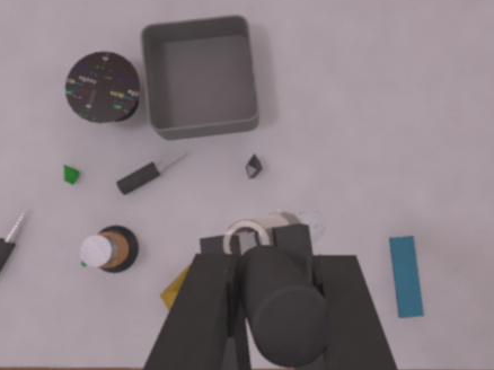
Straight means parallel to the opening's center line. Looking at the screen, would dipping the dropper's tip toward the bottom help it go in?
Yes
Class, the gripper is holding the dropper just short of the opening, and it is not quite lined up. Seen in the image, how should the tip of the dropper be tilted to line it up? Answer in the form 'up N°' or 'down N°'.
down 13°
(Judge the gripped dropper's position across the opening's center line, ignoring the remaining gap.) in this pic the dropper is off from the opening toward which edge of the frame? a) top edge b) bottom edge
b
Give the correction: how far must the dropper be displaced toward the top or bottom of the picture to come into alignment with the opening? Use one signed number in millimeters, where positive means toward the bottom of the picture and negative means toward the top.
-1.5 mm
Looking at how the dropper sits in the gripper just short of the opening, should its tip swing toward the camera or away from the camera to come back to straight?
Its tip should swing 22° toward the camera.
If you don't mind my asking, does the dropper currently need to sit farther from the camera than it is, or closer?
farther
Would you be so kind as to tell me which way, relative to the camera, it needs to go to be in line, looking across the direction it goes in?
Away from the camera
